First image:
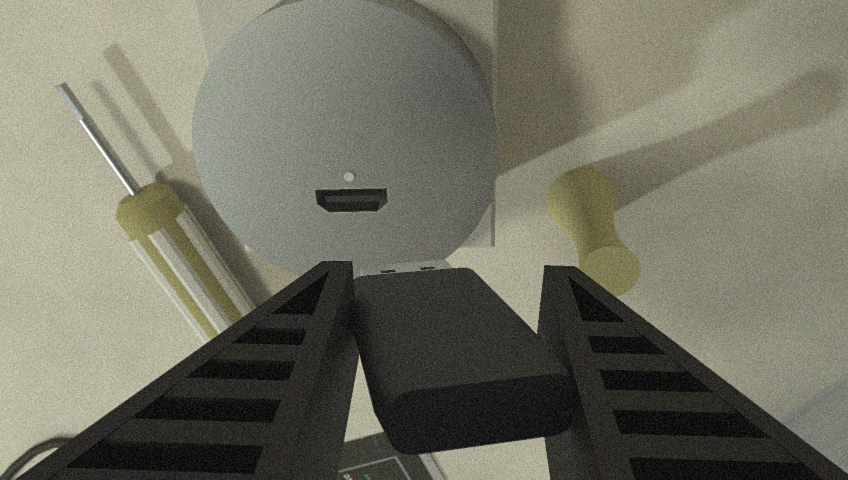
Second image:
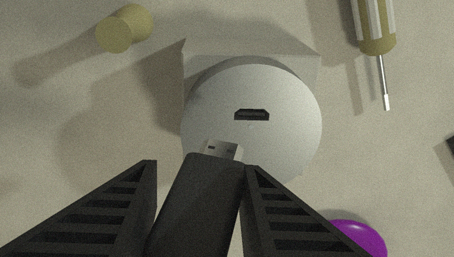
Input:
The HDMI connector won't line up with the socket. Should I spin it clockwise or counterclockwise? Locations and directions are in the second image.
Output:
Spin it 2° counterclockwise.
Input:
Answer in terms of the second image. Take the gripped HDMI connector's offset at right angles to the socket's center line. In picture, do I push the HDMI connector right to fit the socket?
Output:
Yes
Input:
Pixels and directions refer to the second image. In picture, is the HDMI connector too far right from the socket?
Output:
No
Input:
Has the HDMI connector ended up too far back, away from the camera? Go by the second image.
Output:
No
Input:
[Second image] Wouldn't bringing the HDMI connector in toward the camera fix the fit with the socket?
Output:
No
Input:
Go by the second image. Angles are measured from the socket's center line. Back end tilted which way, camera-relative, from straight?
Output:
Away from the camera.
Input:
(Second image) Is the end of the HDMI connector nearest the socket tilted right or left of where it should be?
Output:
right
